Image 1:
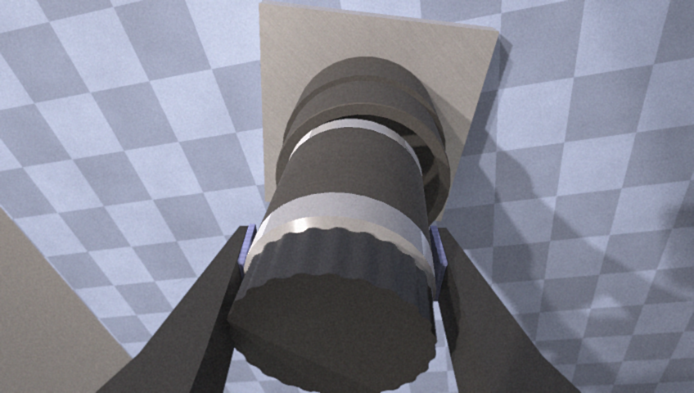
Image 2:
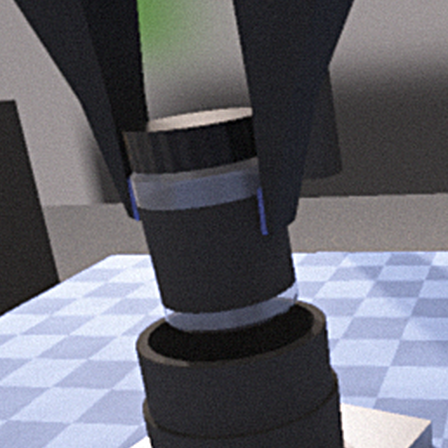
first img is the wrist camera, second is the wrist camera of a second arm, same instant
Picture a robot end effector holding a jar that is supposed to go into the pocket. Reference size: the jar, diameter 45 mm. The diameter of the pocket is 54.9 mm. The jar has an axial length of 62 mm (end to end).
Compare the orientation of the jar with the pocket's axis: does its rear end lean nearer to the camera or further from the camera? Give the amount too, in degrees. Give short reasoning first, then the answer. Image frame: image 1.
If it were straight, the jar would be seen about 31° from end-on
It's seen about 33° from end-on
Its rear end leans 33 - 31 = 2° further from the camera, so its leading end points nearer to the camera
Final answer: further, 2 deg
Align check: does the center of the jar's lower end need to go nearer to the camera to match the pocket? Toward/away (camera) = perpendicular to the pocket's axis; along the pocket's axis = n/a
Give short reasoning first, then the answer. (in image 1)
Image 1: leading end at [354, 178], pocket at [361, 187]
Image 2: leading end at [234, 308], pocket at [232, 327]
Let g be the gap along the axis, d the offset away from image 1's camera, and s the offset to the right in image 1
s ≈ -2.8 mm
In image 1 it looks -3.0 mm out along the axis: 0.54 g + 0.84 d + 0.02 s = -3.0
In image 2 it looks 6.2 mm out along the axis: 0.94 g - 0.28 d - 0.21 s = 6.2
Solving: g = 4.1 mm, d = -6.2 mm
Final answer: no
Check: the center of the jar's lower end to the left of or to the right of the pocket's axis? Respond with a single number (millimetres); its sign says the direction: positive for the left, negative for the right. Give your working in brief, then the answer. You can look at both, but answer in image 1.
Leading end at [354, 178], pocket at [361, 187]
Gap along the axis ≈ 4.1 mm
Pushed straight in, it lands at [354, 172]
Its miss has a component of 8.0 px to the left
Scale that way ≈ 2.82 px/mm
Offset = 8.0 / 2.82 = 2.8 mm
Final answer: +2.8
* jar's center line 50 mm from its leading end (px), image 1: [337, 296]
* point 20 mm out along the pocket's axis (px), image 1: [360, 221]
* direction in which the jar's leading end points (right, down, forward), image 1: [0.09, -0.59, 0.80]
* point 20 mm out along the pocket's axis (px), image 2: [223, 269]
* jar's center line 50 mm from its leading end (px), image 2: [202, 159]
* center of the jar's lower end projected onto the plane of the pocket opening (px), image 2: [235, 320]
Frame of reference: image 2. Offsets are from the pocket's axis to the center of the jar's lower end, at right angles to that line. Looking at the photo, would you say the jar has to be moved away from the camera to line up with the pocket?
No
